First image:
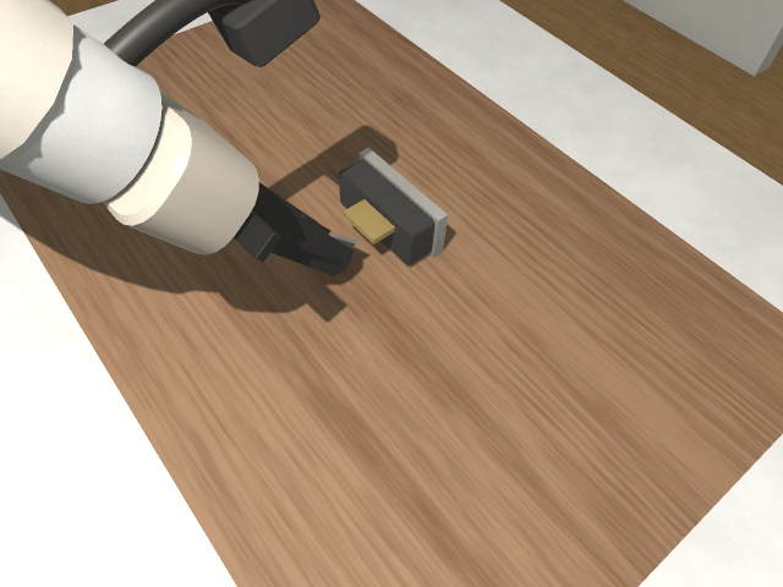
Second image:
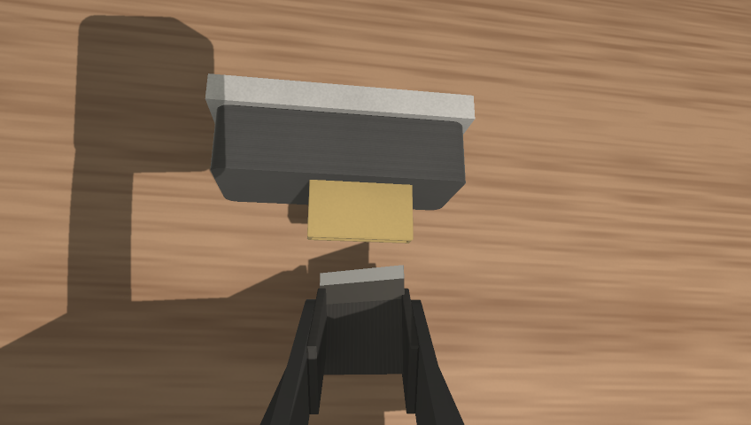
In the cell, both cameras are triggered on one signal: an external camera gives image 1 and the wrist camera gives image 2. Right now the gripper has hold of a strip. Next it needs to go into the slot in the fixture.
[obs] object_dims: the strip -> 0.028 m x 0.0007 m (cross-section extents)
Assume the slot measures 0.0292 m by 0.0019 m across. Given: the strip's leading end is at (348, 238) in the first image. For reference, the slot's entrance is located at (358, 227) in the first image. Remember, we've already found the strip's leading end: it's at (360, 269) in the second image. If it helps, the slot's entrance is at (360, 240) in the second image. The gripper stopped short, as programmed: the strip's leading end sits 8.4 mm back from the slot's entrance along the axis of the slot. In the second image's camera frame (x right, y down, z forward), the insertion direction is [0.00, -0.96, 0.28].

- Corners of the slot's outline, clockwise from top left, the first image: (344, 214), (372, 240), (372, 242), (344, 215)
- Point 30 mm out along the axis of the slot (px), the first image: (320, 249)
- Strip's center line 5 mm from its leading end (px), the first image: (342, 241)
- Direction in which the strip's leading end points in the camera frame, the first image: [0.76, -0.47, 0.44]
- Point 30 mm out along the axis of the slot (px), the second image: (359, 341)
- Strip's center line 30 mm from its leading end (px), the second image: (360, 372)
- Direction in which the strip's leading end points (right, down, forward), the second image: [-0.01, -0.95, 0.33]
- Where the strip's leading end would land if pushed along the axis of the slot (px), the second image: (360, 242)
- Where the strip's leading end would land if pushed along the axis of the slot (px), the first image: (358, 232)

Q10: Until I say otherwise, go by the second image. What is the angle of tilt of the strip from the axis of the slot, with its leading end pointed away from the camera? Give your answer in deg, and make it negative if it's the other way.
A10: +2.9

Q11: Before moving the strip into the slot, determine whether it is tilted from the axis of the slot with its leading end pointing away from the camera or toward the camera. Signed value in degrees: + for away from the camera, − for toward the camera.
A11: +2.9

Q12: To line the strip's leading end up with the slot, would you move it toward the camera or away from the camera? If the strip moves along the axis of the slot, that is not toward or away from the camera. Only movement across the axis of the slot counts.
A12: Toward

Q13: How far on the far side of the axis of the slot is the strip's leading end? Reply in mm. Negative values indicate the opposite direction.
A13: +3.7

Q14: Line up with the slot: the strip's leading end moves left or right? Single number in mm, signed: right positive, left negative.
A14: -0.2

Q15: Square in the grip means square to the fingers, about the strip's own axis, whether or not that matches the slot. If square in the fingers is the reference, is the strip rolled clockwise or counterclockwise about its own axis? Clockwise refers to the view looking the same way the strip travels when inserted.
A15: Counterclockwise

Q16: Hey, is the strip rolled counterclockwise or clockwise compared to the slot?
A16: Counterclockwise

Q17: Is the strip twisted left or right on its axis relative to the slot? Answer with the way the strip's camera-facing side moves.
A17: Left
